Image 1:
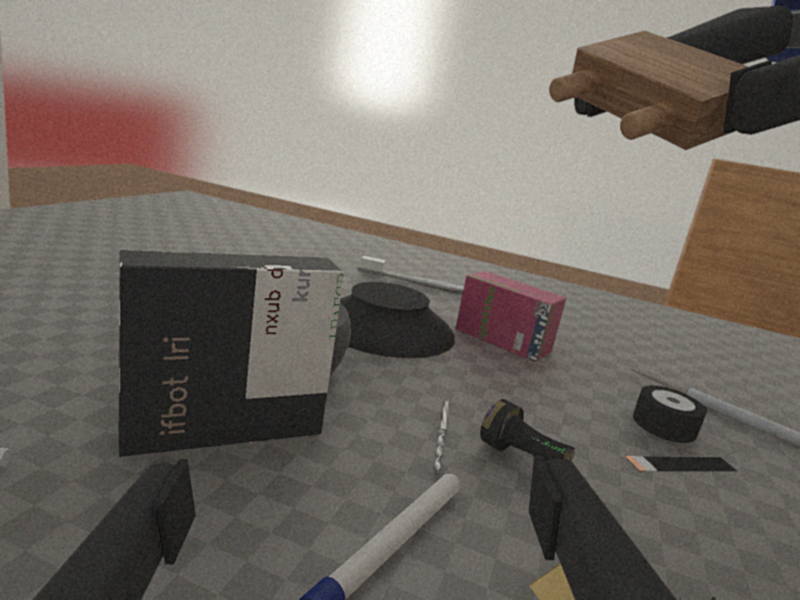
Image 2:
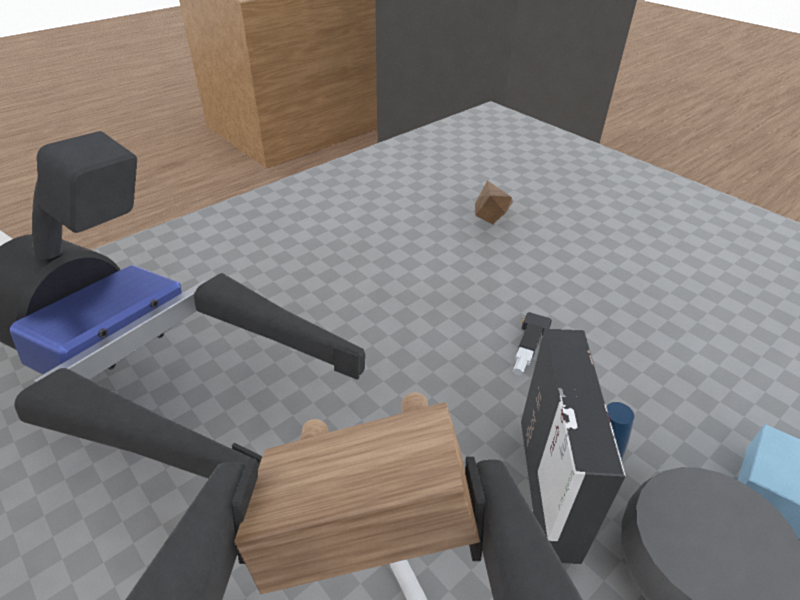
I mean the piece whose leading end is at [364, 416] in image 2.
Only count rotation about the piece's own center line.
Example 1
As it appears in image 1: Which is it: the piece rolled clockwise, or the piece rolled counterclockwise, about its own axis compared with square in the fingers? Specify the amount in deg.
clockwise, 16.4 degrees
